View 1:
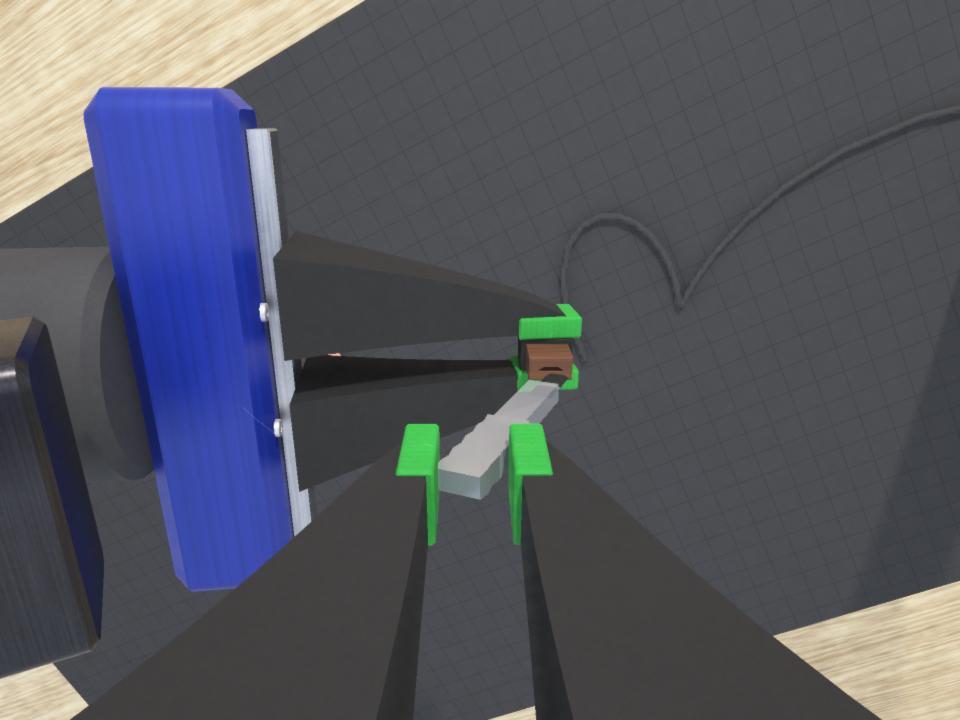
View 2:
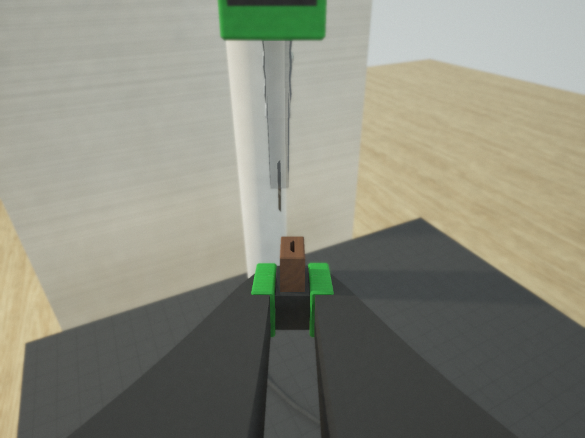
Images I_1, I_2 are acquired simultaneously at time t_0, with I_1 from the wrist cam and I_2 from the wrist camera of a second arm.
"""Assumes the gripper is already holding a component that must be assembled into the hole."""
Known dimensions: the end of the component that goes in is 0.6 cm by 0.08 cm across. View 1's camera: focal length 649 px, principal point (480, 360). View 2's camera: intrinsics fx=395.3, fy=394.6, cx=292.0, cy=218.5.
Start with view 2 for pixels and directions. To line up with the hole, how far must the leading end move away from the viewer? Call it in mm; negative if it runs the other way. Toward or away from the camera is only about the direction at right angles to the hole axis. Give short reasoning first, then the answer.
View 2: leading end at (279, 204), hole at (292, 246)
View 1: leading end at (557, 375), hole at (550, 369)
Let g be the gap along the axis, d the offset away from view 2's camera, and s the offset to the right in view 2
s ≈ -3.4 mm
In view 2 it looks 11.2 mm out along the axis: 0.86 g + 0.51 d + 0.01 s = 11.2
In view 1 it looks 1.2 mm across the axis (right is positive): 0.96 d - 0.29 s = 1.2
Solving: g = 12.9 mm, d = 0.2 mm
Answer: -0.2
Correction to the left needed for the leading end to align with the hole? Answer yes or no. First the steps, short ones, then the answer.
Leading end at (279, 204), hole at (292, 246)
Gap along the axis ≈ 12.9 mm
Pushed straight in, it lands at (280, 245)
Its miss has a component of 12.2 px to the left
Scale that way ≈ 3.56 px/mm
Offset = 12.2 / 3.56 = 3.4 mm
Answer: No
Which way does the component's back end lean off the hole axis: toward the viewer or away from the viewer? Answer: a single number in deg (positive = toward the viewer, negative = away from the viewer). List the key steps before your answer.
If it were straight, the component would be seen about 66° from end-on
It's seen about 40° from end-on
Its back end leans 66 - 40 = 26° toward the viewer, so its leading end points away from the viewer
Answer: +26
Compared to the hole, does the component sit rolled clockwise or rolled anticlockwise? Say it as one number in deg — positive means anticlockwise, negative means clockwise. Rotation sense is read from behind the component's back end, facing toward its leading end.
+3
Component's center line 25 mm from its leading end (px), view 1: (521, 414)
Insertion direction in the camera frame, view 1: [-0.01, -0.35, 0.93]
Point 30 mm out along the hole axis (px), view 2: (292, 141)
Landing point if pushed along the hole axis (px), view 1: (551, 357)
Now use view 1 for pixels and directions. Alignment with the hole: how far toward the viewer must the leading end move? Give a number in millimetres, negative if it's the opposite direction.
-3.2
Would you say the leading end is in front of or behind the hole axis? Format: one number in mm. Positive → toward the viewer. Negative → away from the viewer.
+3.2
